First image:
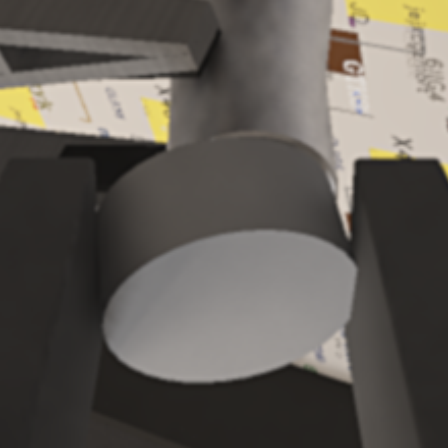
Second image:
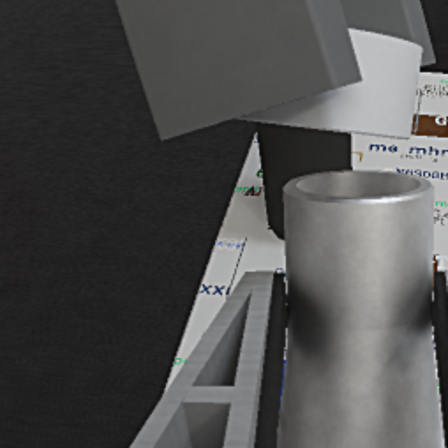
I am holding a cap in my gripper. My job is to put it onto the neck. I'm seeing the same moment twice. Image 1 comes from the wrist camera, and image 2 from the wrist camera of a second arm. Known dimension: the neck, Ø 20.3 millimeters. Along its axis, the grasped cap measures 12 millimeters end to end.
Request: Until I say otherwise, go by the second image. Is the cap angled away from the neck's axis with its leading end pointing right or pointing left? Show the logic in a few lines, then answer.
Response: Leading end at [309, 126]
10 mm back along its center line: [319, 50]
If it were straight, that would be at [308, 49]
The difference has a component of 11.1 px right
At about 7.84 px/mm, that's 11.1 / 7.84 = 1.4 mm
Its rear end leans asin(1.4 / 10) = 8° that way, so its leading end points left
Answer: left
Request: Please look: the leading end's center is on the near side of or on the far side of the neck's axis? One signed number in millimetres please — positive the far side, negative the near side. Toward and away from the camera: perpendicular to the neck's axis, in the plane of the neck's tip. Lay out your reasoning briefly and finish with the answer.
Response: The second image: leading end at [309, 126], neck at [358, 183]
The first image: leading end at [214, 218], neck at [251, 197]
Let g be the gap along the axis, d the offset away from the second image's camera, and s the offset to the right in the second image
s ≈ -6.3 mm
In the second image it looks 7.4 mm out along the axis: 0.98 g + 0.2 d + 0.01 s = 7.4
In the first image it looks -4.0 mm across the axis (right is positive): 0.95 d + 0.31 s = -4.0
Solving: g = 8.1 mm, d = -2.2 mm
Answer: -2.2
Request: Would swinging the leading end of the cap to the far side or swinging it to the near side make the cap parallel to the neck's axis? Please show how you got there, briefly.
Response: If it were straight, the cap would be seen about 82° from end-on
It's seen about 89° from end-on
Its rear end leans 89 - 82 = 7° to the far side, so its leading end points to the near side
Answer: far side
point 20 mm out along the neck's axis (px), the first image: [255, 339]
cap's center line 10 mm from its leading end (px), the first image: [230, 295]
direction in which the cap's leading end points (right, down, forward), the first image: [-0.17, -0.69, 0.70]
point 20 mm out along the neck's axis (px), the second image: [357, 33]
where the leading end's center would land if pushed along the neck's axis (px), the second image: [310, 187]
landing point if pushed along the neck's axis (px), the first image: [214, 165]
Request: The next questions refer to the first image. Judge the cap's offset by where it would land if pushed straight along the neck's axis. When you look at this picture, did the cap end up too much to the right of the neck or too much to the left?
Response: left
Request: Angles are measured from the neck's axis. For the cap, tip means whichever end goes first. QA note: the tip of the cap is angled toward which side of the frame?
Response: Left
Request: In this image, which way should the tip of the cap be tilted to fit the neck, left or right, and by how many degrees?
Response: Right, 10 degrees
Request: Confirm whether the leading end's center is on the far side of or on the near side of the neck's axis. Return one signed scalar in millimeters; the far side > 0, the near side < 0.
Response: -5.2
